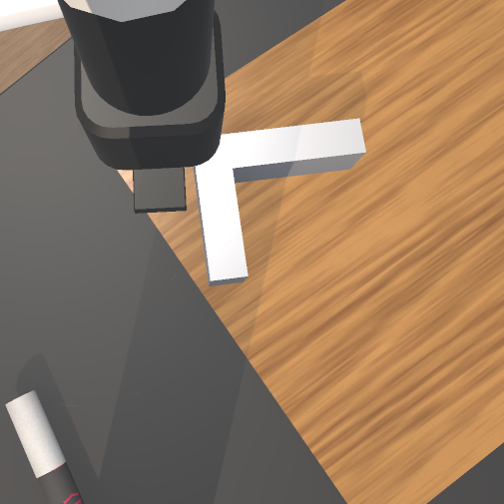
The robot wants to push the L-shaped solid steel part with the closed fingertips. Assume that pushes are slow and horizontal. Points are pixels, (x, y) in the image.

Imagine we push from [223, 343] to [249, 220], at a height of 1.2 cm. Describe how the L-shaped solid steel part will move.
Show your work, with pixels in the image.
In the image, it goes mostly up.
The center of mass is at [253, 182].
The push's line passes through the center of mass.
Pushing up, through the center of mass, slides it with almost no turn.
Answer: It slides along with almost no turn.
